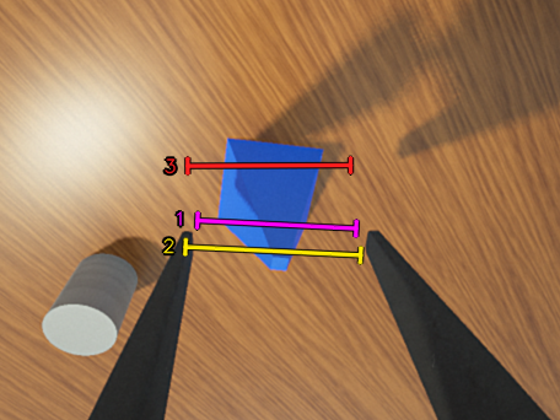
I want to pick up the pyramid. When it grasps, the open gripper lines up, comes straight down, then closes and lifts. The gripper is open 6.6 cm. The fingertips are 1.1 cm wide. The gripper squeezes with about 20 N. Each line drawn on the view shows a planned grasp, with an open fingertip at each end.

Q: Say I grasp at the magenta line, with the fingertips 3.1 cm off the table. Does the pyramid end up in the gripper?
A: Yes.
